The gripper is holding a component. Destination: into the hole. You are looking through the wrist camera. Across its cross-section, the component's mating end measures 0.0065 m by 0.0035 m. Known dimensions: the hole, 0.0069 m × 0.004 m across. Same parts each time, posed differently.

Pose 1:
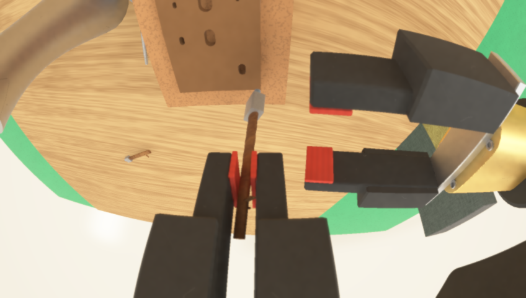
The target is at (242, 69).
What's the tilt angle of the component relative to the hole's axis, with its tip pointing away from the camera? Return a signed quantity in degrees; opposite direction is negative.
-9
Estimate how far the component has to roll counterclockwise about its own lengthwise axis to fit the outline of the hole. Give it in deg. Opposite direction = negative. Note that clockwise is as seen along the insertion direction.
25

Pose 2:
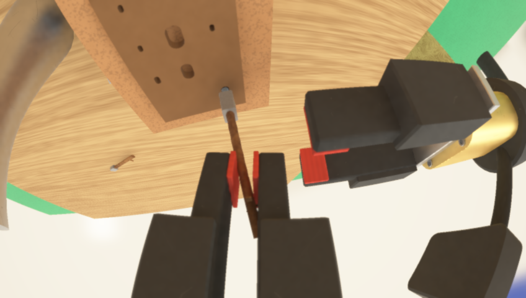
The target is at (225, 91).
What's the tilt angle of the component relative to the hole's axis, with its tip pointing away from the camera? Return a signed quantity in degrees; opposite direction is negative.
0

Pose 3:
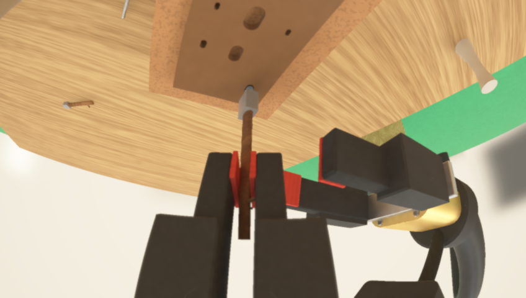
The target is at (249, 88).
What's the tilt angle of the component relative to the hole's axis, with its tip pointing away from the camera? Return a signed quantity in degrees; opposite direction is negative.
0

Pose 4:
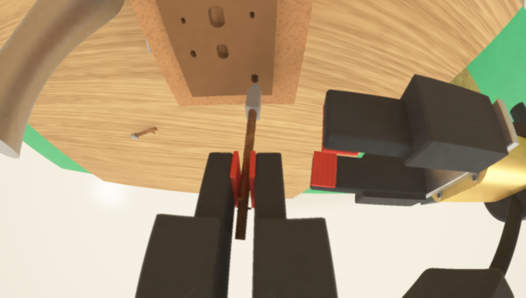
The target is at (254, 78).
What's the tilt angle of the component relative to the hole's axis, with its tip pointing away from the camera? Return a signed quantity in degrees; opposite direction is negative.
-2

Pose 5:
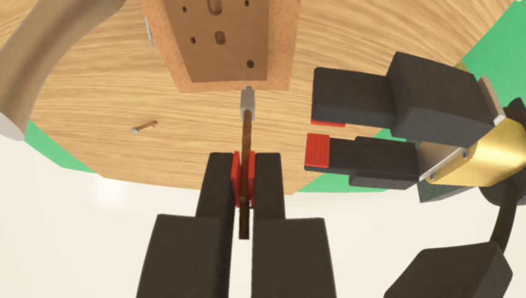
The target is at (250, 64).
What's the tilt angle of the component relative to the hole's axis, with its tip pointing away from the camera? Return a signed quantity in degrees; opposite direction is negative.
0
